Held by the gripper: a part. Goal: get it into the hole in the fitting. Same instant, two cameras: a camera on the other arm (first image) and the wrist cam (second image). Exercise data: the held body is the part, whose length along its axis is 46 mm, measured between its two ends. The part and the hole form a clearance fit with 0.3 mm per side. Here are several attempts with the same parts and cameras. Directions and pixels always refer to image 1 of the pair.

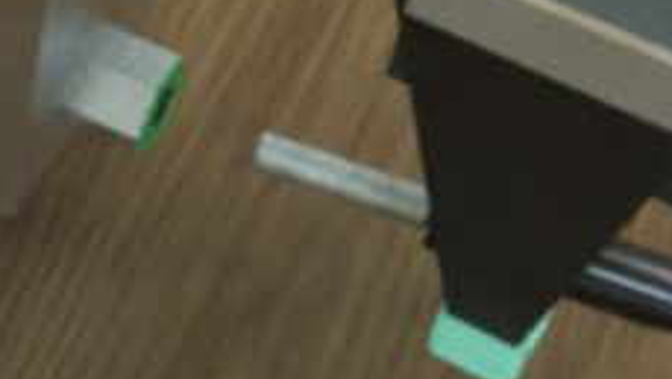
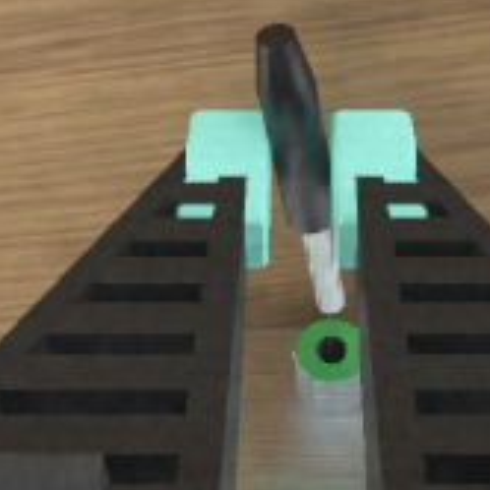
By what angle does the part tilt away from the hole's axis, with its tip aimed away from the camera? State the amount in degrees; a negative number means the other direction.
-4.7
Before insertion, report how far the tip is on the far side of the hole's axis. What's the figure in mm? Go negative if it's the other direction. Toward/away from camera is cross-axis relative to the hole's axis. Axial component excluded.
-0.2
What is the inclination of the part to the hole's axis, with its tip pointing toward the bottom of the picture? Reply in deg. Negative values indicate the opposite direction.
4.8
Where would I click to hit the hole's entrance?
(162, 106)
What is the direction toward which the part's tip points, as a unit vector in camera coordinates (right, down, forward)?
[-0.90, -0.34, 0.28]
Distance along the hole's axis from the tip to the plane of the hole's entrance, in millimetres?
10.2 mm

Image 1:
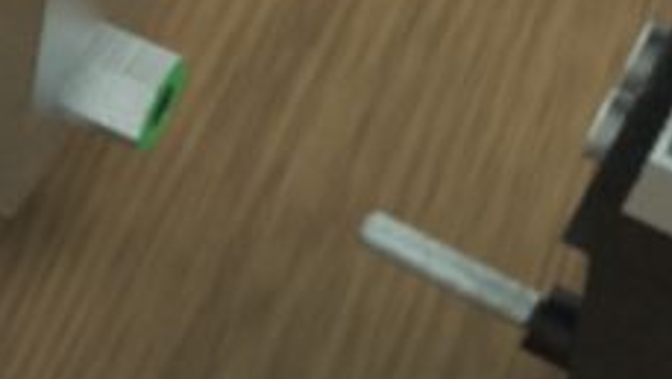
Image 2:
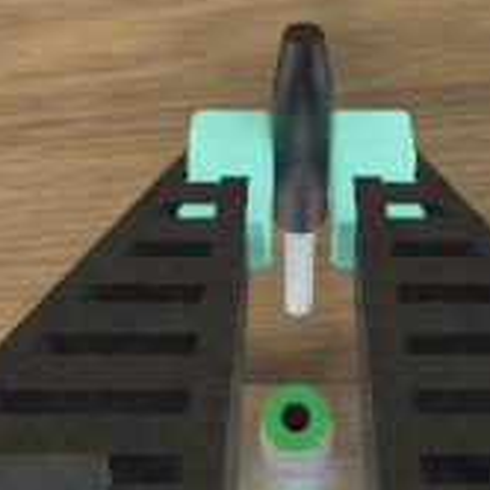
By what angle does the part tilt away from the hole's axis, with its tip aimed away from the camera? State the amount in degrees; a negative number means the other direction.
-1.8
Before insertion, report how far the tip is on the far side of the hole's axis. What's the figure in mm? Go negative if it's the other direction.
2.3
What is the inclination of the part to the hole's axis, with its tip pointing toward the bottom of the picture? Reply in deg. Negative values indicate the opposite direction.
-2.8
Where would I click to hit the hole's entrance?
(162, 106)
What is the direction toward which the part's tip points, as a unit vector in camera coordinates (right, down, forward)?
[-0.83, -0.46, 0.32]
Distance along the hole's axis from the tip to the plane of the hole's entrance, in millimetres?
22.5 mm

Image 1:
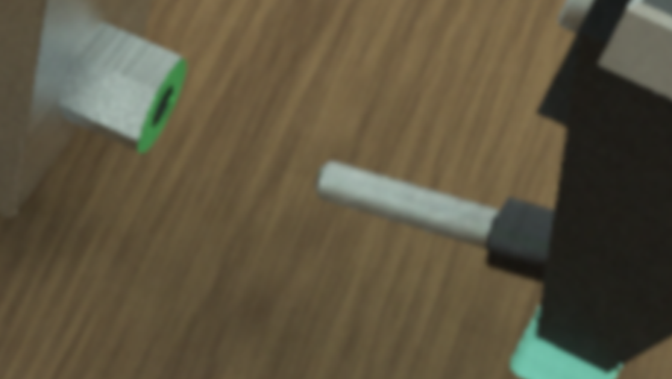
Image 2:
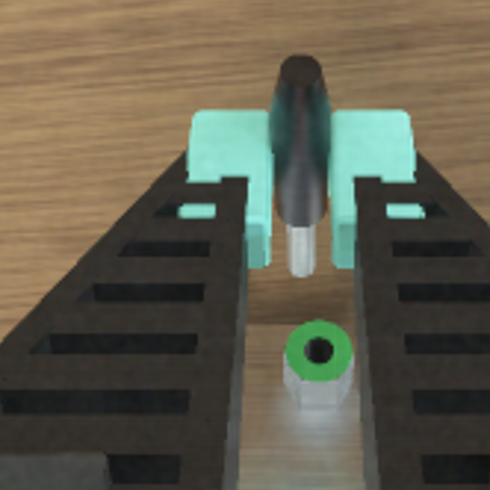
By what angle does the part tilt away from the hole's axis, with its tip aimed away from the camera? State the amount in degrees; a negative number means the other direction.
8.2
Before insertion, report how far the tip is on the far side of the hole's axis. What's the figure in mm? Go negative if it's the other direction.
4.1
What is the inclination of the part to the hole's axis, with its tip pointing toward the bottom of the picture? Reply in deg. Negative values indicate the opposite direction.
7.5
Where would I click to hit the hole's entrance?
(162, 106)
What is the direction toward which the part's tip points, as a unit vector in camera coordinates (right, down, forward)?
[-0.82, -0.28, 0.49]
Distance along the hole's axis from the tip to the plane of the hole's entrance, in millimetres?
16.6 mm
